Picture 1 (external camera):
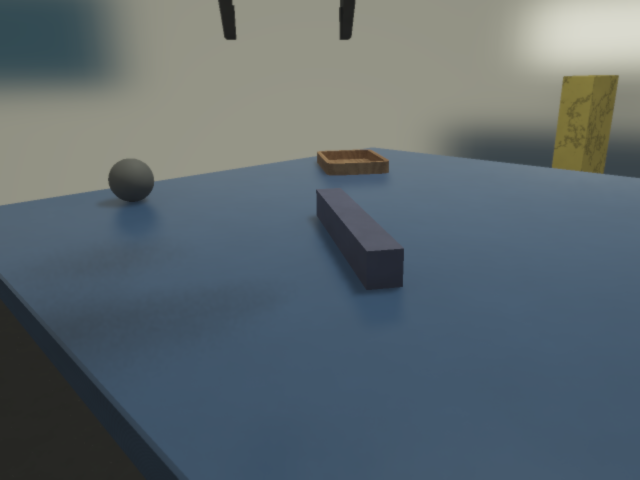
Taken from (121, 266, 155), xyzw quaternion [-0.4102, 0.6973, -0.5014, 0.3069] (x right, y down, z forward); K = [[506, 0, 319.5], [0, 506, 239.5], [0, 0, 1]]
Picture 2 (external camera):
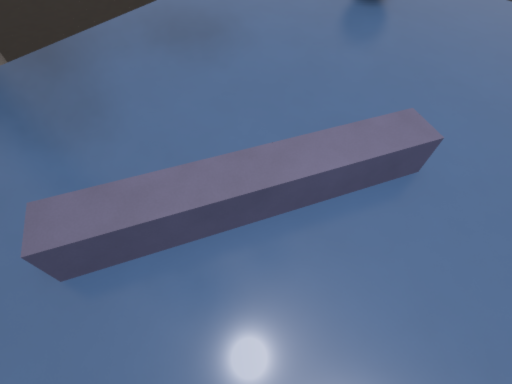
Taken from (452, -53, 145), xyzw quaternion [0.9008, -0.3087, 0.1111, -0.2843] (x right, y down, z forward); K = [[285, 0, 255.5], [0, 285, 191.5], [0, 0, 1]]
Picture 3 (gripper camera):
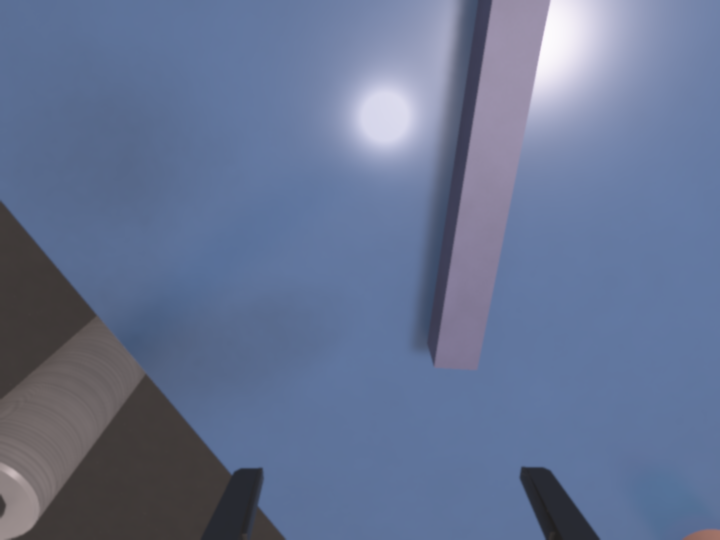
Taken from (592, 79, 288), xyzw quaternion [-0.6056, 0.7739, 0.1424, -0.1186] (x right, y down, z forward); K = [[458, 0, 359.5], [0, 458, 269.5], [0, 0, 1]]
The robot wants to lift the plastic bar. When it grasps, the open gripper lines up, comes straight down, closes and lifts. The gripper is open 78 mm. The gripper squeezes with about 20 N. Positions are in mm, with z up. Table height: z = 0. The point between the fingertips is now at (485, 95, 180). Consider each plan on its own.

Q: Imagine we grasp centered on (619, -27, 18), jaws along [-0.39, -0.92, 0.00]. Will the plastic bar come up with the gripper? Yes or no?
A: No

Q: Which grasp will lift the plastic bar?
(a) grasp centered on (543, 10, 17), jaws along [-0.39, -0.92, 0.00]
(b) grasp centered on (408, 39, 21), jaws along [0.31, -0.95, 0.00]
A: (a)

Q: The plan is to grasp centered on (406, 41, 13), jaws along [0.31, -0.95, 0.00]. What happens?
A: A finger catches its edge, and pushes it aside.
